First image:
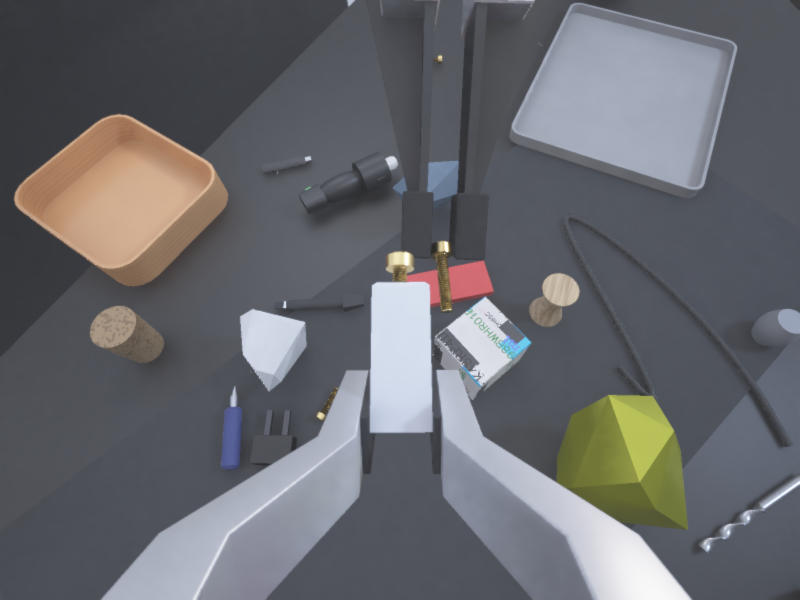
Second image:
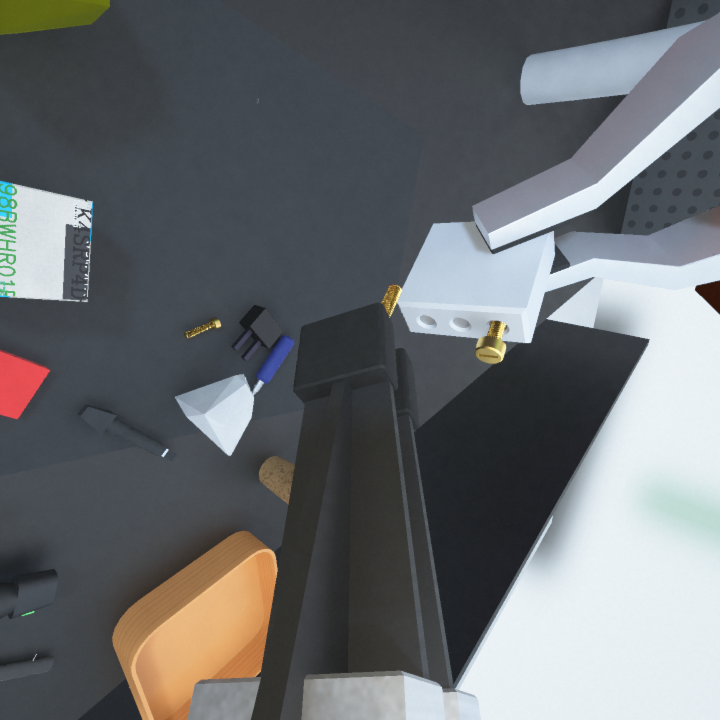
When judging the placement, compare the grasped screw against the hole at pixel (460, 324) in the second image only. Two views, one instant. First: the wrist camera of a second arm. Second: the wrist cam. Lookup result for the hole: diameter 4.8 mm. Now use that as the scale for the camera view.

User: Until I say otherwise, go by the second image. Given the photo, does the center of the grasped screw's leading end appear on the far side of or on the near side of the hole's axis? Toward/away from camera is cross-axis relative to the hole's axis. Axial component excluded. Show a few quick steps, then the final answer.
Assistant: The second image: tip at (395, 288), hole at (460, 324)
The first image: tip at (447, 311), hole at (400, 300)
Let g be the gap along the axis, d the offset away from the second image's camera, and s the offset to the right in the second image
s ≈ -21.0 mm
In the second image it looks -3.8 mm out along the axis: 0.81 g + 0.58 d + 0.06 s = -3.8
In the first image it looks 14.9 mm across the axis (right is positive): -0.86 d - 0.52 s = 14.9
Solving: g = 0.2 mm, d = -4.6 mm
Answer: Near side

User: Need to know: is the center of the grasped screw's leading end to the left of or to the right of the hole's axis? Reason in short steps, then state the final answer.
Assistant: Tip at (395, 288), hole at (460, 324)
Gap along the axis ≈ 0.3 mm
Pushed straight in, it lands at (396, 287)
Its miss has a component of 73.6 px left
Scale that way ≈ 3.5 px/mm
Offset = 73.6 / 3.5 = 21.0 mm
Answer: Left
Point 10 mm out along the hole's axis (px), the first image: (400, 267)
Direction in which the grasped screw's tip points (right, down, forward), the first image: [0.07, 0.96, -0.29]
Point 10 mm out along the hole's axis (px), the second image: (449, 352)
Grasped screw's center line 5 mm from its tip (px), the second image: (389, 302)
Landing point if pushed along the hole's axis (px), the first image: (447, 312)

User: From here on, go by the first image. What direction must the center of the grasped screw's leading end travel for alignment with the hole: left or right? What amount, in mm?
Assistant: Left, 14.0 mm

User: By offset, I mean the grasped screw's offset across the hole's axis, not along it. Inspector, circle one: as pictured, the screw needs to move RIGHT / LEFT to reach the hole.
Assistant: Left
